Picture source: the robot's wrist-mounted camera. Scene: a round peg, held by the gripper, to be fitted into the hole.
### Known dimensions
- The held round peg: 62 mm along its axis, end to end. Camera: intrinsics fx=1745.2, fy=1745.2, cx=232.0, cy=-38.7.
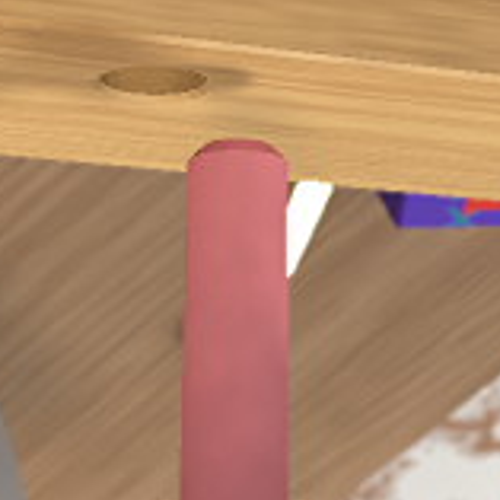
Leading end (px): [238, 147]
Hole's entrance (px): [153, 85]
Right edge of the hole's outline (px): [206, 85]
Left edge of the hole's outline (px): [99, 84]
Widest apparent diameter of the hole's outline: 107 px
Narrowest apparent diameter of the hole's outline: 32 px
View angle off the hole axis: 72°
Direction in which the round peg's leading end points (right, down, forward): [0.01, -0.94, 0.35]
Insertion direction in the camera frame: [0.00, -0.93, 0.37]
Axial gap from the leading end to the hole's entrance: 6 mm
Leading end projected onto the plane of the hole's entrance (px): [238, 80]
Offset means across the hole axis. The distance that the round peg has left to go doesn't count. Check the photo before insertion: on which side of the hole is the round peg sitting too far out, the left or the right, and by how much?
The right, 7 mm
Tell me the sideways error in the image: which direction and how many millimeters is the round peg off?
Right, 7 mm
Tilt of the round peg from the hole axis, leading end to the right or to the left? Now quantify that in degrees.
Right, 1°
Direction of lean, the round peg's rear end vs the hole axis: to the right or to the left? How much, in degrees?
Left, 1°
